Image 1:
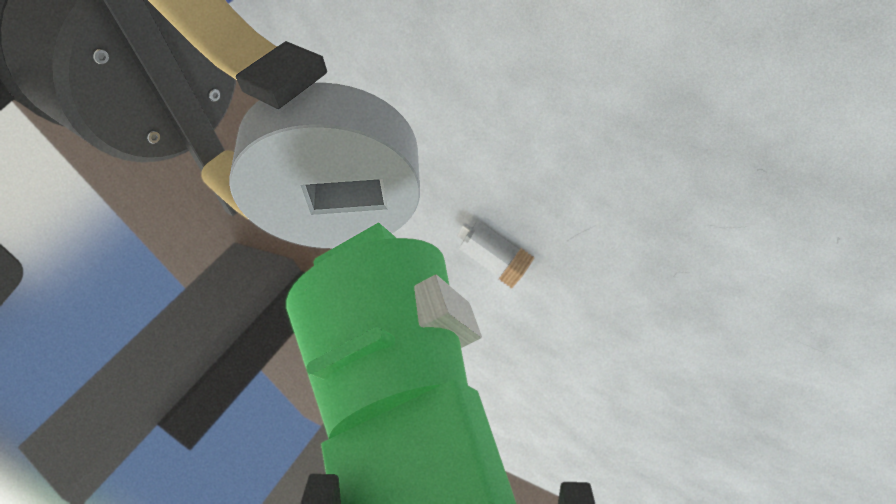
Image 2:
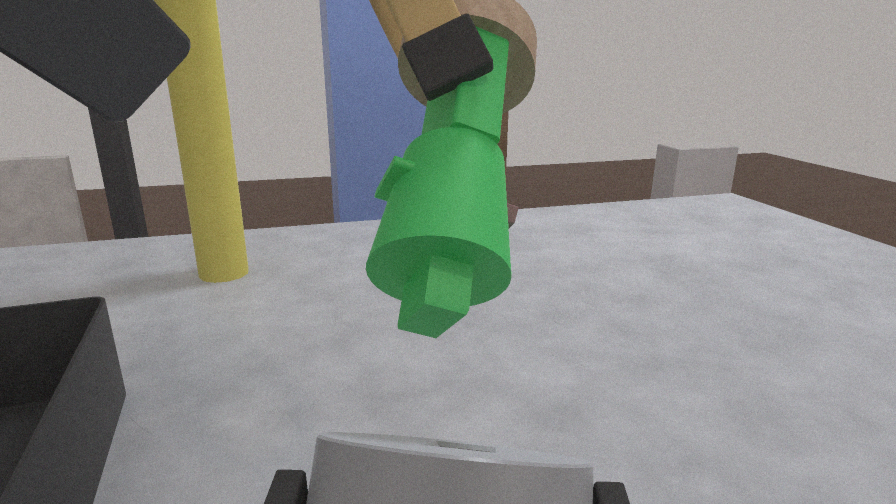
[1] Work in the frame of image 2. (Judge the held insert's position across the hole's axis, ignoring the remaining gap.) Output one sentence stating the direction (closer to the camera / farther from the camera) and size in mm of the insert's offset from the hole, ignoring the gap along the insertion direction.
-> The insert is 6.1 mm farther from the camera.
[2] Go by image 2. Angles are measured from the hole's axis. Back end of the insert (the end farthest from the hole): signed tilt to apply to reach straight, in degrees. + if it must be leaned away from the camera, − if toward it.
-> -12°
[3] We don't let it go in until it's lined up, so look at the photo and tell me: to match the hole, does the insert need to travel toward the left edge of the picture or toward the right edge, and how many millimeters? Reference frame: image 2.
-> Toward the right edge, 9.3 mm
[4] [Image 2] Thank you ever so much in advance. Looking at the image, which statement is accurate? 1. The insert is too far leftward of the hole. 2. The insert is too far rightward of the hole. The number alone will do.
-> 1
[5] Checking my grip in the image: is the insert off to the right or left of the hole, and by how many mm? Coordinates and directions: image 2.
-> Left, 9.3 mm
